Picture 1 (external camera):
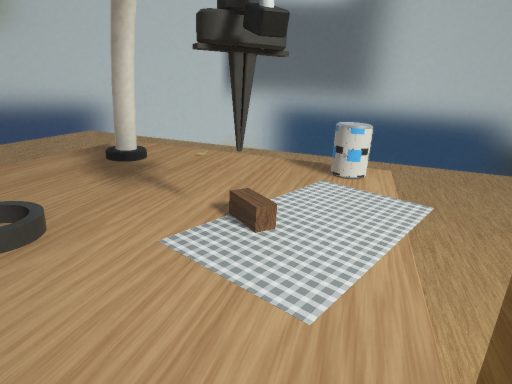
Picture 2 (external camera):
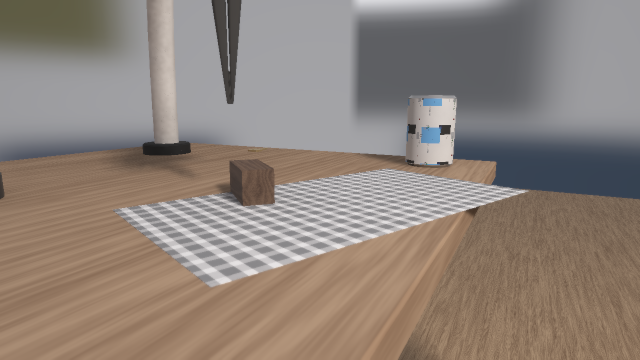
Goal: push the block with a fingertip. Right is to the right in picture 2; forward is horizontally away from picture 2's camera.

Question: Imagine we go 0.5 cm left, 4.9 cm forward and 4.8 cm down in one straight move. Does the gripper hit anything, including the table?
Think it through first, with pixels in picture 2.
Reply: Path of the gripper's tip: (230, 103) to (236, 146)
Height above the table: 9.7 cm to 4.9 cm
Nothing is in the way.
Answer: No.
